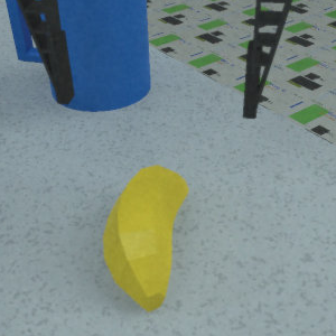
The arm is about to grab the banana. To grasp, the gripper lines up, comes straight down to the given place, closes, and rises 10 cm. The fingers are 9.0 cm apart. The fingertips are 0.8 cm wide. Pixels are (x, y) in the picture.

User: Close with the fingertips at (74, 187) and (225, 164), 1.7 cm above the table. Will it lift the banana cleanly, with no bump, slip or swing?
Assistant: No.
